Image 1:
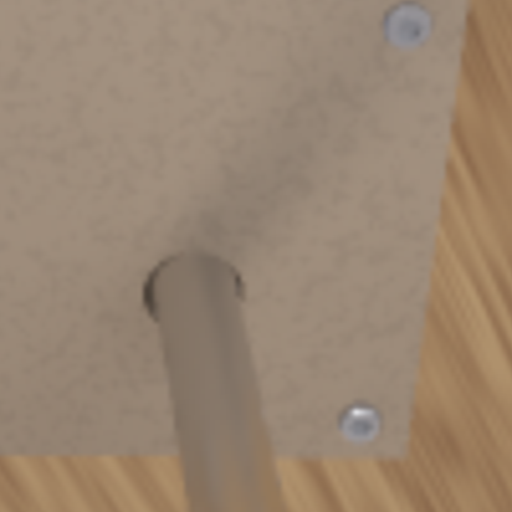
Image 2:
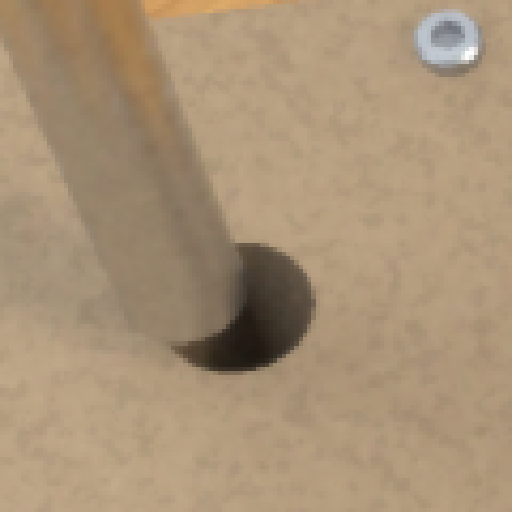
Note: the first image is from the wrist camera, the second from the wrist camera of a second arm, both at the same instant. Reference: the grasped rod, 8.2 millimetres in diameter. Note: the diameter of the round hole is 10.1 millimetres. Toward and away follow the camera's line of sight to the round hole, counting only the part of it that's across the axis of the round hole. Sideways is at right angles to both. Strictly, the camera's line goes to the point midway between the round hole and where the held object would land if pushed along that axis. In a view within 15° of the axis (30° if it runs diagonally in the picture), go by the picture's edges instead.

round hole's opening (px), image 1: [193, 293]
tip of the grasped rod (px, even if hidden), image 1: [193, 281]
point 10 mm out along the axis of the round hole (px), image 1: [195, 357]
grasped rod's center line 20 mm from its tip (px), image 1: [218, 413]
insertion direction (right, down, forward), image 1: [-0.06, -0.50, 0.87]
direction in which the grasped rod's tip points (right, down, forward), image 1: [-0.15, -0.49, 0.86]
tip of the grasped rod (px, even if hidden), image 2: [188, 300]
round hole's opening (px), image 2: [236, 307]
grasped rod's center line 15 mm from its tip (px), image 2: [119, 135]
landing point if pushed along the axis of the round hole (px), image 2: [194, 314]
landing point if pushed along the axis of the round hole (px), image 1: [193, 271]
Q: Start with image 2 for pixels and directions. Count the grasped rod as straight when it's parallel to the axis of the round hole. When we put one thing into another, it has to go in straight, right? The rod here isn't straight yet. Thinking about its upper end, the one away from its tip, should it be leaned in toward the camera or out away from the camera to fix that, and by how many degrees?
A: In toward the camera, 5 degrees.
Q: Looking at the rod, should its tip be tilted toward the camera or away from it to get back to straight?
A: away
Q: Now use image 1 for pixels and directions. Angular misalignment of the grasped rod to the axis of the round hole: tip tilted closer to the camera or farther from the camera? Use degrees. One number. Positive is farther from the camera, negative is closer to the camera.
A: 0
